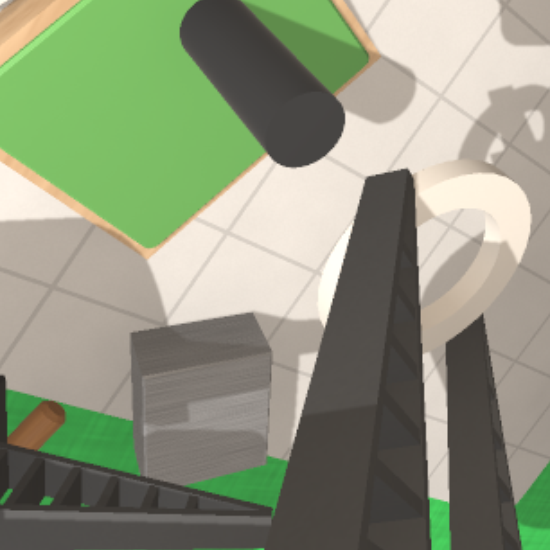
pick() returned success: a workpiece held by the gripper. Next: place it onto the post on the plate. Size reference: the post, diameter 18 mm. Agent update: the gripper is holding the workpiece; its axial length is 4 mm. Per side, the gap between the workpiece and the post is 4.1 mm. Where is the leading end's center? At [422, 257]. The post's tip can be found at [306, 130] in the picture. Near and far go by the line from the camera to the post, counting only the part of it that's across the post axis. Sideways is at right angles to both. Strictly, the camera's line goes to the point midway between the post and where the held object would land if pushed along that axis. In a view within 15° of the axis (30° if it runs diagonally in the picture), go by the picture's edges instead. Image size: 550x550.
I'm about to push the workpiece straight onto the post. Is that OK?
Yes. It's lined up and straight, so slide it straight on.
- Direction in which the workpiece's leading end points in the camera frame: [-0.55, -0.54, 0.63]
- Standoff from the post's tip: 44 mm
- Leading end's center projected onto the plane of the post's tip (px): [303, 124]
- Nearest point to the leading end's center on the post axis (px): [424, 264]
